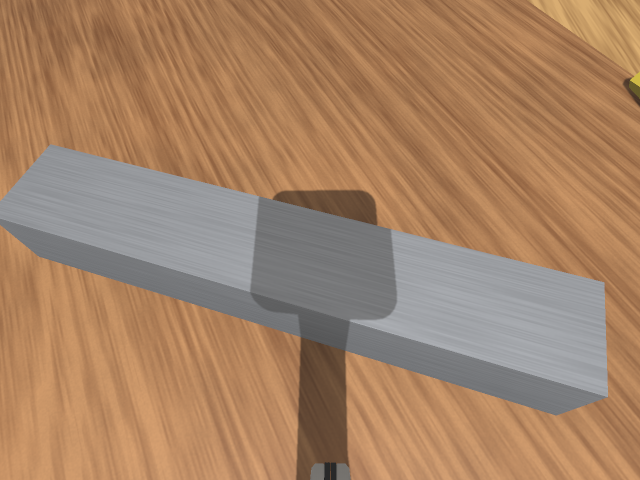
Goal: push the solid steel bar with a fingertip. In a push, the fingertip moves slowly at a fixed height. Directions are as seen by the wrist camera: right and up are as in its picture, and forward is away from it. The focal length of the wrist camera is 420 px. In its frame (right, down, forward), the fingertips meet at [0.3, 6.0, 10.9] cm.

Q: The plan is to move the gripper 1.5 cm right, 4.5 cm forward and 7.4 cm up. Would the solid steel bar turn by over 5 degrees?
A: Yes.

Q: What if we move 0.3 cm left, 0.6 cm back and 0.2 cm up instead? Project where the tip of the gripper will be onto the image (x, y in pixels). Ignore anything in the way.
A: [319, 475]
